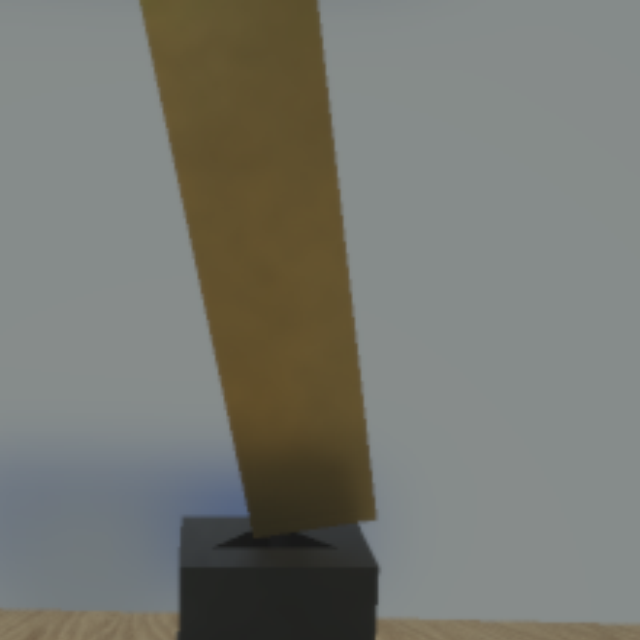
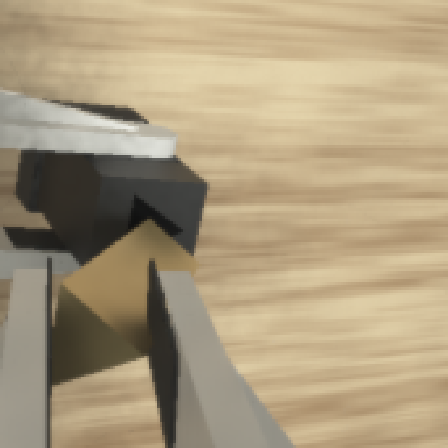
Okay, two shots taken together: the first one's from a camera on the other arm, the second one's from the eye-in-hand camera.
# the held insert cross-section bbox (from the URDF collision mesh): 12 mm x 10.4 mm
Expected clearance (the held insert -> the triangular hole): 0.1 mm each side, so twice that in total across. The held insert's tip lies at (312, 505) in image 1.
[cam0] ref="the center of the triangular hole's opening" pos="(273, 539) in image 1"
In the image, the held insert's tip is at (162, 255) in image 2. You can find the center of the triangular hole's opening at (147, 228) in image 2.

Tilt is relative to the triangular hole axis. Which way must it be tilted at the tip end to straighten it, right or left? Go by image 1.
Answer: left

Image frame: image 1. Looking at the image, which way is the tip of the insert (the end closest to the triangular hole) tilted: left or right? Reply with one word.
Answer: right

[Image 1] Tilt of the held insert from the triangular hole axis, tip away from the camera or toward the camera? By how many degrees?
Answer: away, 29°

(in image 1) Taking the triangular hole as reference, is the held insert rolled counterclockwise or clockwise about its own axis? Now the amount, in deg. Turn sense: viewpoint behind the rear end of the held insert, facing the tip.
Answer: clockwise, 2°

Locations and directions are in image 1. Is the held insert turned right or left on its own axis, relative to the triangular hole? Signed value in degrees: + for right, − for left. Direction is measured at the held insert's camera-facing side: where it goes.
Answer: -2

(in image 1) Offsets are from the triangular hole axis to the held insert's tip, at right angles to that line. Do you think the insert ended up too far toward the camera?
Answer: No

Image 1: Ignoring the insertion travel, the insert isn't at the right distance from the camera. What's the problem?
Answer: It's too far from the camera.
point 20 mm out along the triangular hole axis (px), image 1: (277, 326)
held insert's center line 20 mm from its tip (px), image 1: (284, 332)
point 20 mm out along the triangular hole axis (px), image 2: (187, 270)
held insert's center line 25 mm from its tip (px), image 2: (145, 274)
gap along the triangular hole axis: 2.7 mm
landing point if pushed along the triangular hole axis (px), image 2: (157, 250)
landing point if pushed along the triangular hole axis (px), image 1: (311, 532)
